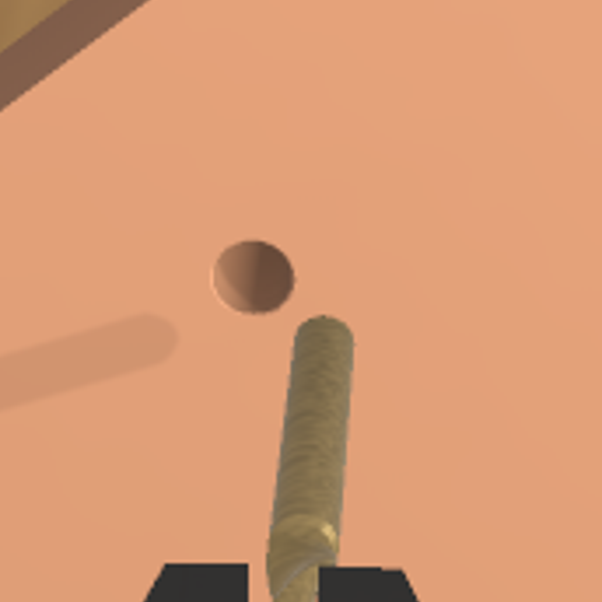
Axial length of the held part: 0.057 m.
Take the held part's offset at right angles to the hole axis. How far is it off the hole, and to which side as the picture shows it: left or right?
5.1 mm to the right

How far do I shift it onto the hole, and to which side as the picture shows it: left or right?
5.1 mm to the left
